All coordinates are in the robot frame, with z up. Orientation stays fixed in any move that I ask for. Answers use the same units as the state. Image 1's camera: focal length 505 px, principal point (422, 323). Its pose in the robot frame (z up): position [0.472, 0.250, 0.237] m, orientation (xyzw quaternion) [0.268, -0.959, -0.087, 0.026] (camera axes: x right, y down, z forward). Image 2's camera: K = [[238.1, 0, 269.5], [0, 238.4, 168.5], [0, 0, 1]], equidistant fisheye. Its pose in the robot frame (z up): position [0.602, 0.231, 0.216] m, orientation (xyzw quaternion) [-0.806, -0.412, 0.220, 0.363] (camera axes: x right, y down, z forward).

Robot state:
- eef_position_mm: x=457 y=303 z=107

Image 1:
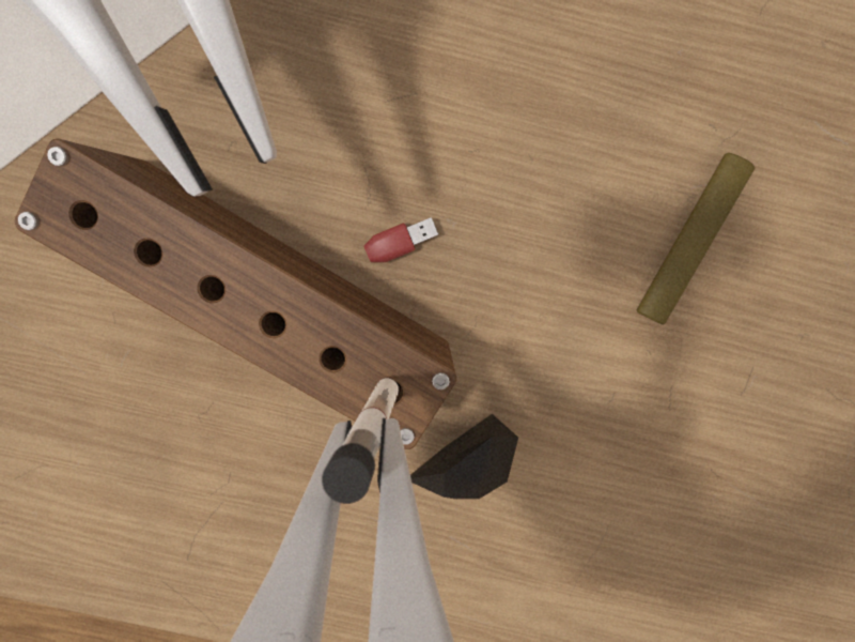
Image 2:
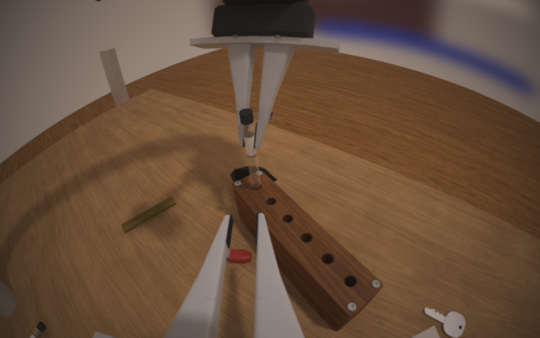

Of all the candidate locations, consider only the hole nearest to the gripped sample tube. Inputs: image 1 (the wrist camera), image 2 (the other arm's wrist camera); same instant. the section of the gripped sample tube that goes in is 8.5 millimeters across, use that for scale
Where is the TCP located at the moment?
x=457 y=303 z=107
